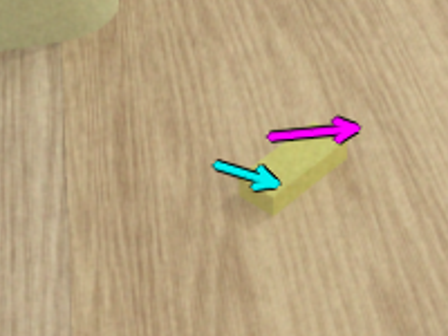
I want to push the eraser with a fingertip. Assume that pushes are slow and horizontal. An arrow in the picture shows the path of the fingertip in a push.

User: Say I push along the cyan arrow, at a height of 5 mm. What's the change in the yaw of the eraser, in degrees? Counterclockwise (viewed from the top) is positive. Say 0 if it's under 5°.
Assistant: 26
